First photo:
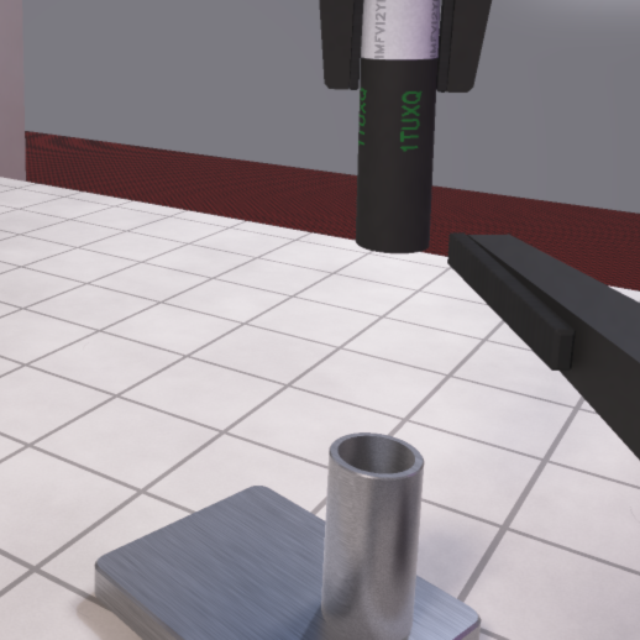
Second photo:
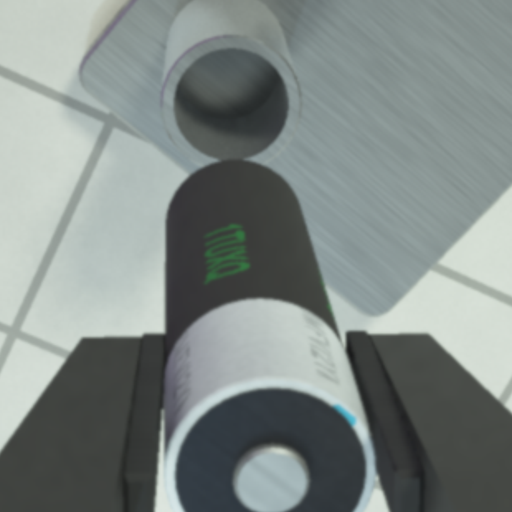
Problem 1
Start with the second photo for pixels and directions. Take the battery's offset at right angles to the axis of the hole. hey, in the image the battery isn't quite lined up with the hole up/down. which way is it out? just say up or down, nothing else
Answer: down
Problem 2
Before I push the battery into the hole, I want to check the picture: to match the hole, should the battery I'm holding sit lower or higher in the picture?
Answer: higher
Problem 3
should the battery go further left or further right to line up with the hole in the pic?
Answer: further right
